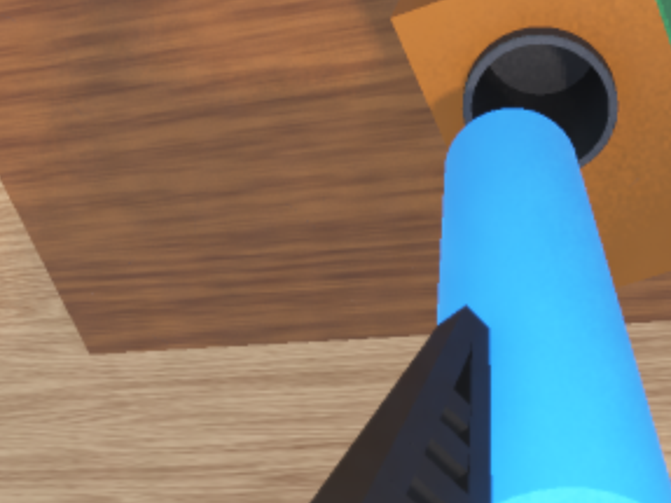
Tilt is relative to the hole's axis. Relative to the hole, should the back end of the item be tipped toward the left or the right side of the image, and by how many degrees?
Toward the left side, 4 degrees
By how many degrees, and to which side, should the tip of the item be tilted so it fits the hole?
4° to the right
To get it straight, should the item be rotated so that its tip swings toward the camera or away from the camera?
Toward the camera
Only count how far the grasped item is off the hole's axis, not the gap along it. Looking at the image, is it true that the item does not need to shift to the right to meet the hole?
No
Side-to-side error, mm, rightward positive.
-6.2 mm
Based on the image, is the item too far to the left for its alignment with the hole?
Yes
